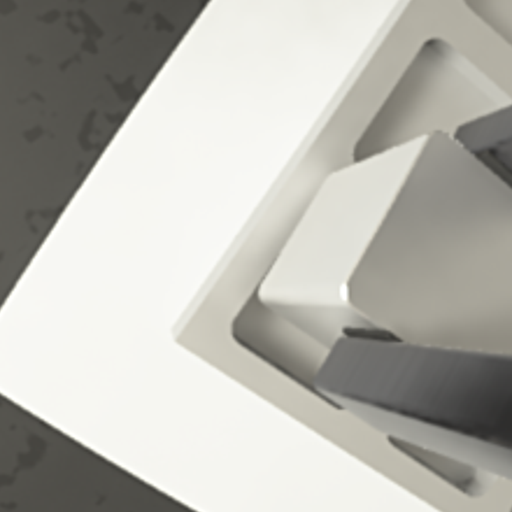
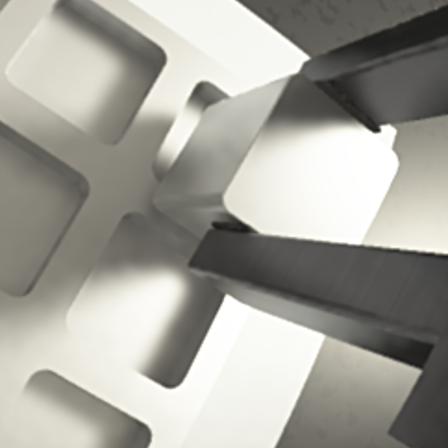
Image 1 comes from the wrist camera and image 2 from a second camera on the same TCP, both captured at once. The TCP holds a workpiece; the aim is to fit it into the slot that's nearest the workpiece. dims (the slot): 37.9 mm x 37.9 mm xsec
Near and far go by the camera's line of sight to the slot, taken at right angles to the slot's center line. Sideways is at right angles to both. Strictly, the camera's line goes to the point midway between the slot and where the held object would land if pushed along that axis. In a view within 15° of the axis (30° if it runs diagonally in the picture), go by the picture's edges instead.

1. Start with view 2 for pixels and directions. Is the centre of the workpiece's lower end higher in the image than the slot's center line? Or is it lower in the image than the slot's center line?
lower
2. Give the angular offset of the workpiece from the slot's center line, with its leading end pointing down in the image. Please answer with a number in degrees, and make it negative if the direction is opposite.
-8
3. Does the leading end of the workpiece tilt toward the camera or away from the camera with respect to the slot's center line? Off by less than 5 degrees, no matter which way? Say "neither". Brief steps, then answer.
Leading end at [228, 185]
30 mm back along its center line: [280, 182]
If it were straight, that would be at [288, 156]
The difference has a component of 16.6 px toward the camera
At about 3.22 px/mm, that's 16.6 / 3.22 = 5.2 mm
Its rear end leans asin(5.2 / 30) = 10° that way, so its leading end points away from the camera
So: away
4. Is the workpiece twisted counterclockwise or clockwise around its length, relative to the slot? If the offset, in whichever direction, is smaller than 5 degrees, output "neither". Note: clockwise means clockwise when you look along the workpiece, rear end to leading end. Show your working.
Across its leading end, its midline runs from [197, 237] to [257, 134]
Matched to the slot, that would run from [197, 237] to [257, 134]
So it's rolled about 0°
So: neither
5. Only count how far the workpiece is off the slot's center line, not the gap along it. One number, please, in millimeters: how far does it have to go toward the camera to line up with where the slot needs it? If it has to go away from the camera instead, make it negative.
-6.5 mm
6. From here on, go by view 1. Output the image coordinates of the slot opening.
[335, 311]
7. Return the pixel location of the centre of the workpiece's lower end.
[355, 274]
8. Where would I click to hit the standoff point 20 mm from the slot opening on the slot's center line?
[362, 332]
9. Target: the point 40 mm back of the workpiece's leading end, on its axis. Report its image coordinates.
[445, 267]
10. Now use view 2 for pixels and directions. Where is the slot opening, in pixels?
[226, 157]
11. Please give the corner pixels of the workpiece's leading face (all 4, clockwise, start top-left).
[211, 99], [300, 168], [244, 269], [147, 203]
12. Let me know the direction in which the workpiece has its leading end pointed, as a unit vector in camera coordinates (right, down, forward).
[-0.17, 0.01, 0.99]
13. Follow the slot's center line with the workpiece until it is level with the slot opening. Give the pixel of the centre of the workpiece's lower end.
[221, 188]
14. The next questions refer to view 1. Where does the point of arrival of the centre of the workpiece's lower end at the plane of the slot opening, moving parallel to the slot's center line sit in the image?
[349, 271]
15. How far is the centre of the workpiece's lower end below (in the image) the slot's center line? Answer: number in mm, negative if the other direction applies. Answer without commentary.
-9.4
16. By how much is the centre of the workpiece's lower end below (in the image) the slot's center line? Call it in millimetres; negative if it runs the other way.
-9.4
